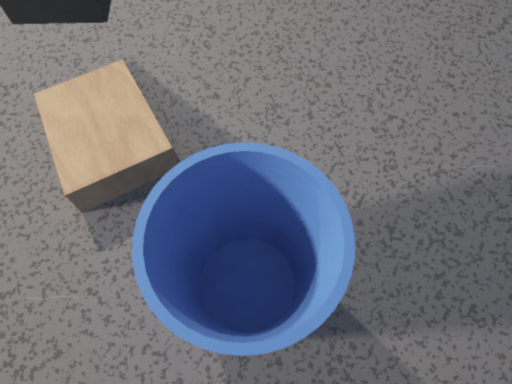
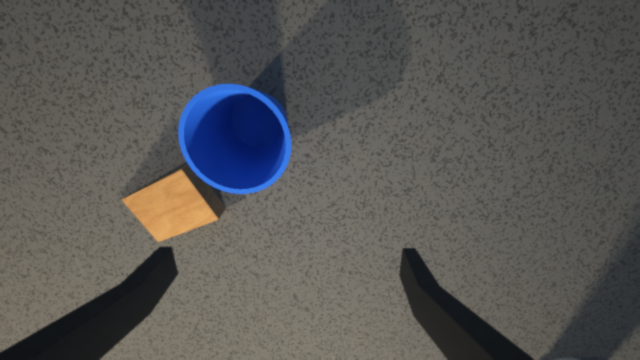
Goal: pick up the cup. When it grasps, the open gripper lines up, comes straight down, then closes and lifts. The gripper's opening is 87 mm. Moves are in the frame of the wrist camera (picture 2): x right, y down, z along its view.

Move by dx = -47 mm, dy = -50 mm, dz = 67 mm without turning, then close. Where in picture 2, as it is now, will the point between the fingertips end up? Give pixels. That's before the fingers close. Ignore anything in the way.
(223, 150)

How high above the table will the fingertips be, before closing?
80 mm

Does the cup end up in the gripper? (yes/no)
no
